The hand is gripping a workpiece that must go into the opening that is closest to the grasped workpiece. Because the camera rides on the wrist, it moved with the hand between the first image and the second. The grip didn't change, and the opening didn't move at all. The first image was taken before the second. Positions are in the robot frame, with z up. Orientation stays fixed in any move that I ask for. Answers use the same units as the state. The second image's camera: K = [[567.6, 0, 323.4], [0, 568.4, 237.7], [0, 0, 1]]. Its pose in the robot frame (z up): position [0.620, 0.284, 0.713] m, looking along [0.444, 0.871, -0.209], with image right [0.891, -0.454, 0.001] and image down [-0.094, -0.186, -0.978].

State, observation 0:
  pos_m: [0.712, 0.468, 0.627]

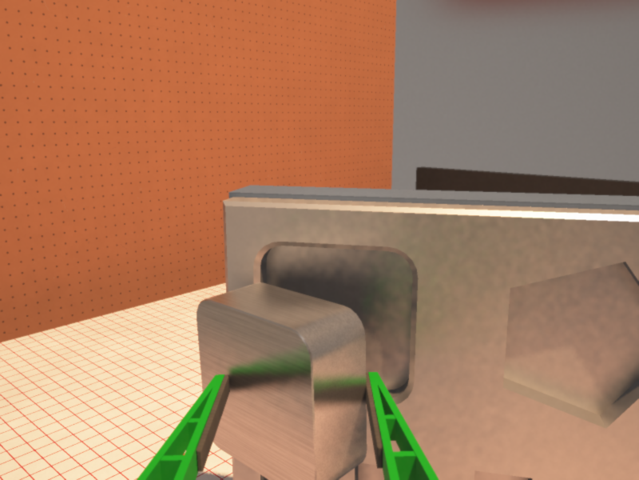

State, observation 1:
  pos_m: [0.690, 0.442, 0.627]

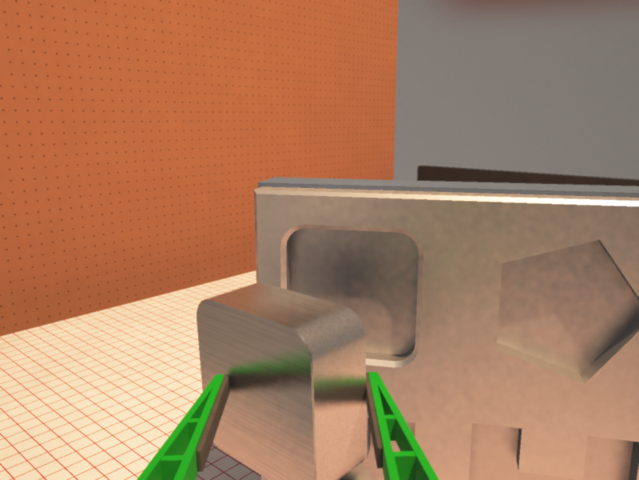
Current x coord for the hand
0.690 m

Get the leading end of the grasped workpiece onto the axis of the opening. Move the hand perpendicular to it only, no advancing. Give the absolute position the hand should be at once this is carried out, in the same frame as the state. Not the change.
[0.695, 0.438, 0.638]
